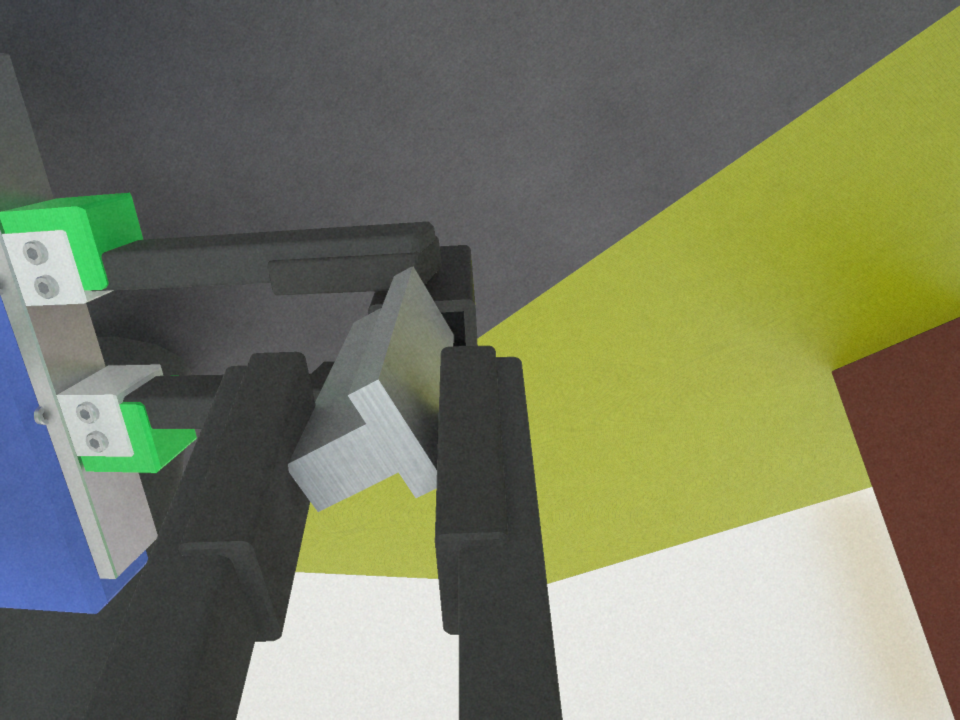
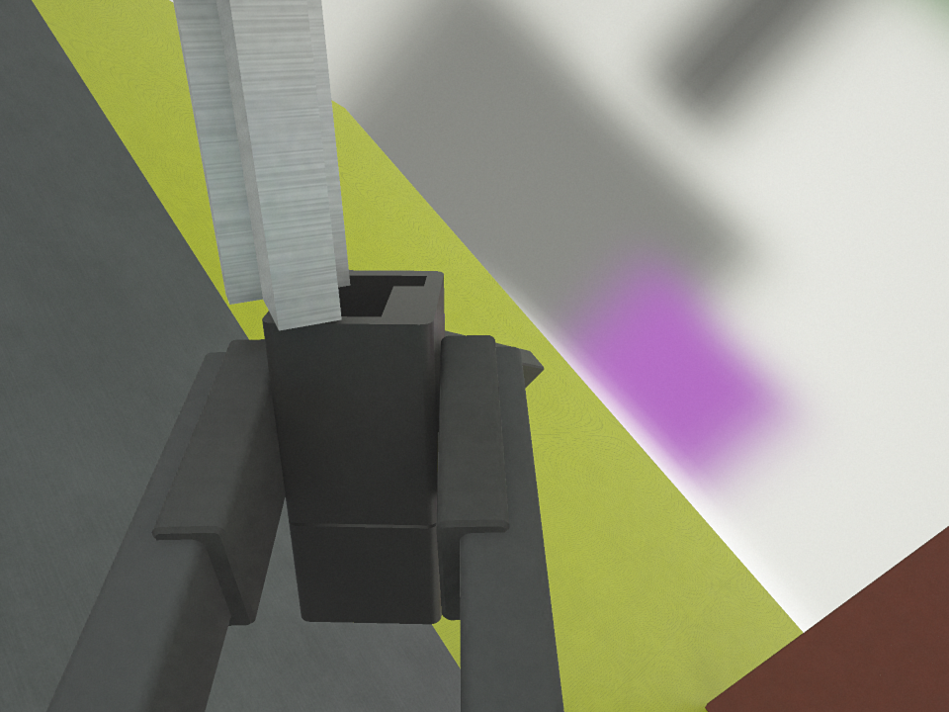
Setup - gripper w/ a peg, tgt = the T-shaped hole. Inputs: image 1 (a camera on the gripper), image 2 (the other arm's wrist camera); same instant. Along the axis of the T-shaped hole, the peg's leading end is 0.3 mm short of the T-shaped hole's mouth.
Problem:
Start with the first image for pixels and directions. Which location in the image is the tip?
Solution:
[398, 319]
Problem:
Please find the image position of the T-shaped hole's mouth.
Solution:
[425, 352]
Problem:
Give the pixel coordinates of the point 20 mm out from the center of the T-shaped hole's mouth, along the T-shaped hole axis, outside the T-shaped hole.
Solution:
[420, 392]
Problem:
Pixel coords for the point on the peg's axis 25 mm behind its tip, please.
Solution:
[385, 364]
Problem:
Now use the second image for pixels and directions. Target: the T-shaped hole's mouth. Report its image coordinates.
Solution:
[360, 294]
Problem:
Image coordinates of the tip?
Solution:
[297, 303]
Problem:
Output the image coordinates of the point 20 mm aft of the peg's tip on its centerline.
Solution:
[276, 146]
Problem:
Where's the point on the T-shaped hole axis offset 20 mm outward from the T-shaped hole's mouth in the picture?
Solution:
[350, 143]
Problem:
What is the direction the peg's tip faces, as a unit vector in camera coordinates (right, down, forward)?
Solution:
[0.02, 0.90, 0.43]
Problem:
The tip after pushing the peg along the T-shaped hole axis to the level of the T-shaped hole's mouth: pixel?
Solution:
[297, 306]
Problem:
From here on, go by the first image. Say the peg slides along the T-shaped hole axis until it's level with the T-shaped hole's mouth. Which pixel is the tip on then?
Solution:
[398, 319]
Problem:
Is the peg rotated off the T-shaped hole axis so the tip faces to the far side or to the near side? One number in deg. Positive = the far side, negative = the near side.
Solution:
1
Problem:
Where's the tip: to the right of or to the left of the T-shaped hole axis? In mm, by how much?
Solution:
6.4 mm left
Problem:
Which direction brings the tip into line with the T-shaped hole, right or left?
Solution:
Right
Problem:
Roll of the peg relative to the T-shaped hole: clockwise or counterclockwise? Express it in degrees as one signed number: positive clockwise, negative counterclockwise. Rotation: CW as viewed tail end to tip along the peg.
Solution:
-26
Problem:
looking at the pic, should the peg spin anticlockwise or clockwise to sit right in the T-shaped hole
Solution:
clockwise
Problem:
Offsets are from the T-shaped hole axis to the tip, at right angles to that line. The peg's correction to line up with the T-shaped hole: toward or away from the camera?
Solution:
Away
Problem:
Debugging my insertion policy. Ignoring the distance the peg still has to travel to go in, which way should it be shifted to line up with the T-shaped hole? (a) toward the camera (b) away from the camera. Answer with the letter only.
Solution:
b
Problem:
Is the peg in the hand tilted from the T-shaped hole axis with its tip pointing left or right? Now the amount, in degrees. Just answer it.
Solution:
1 degree right
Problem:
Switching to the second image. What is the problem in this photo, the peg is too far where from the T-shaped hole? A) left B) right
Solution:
A
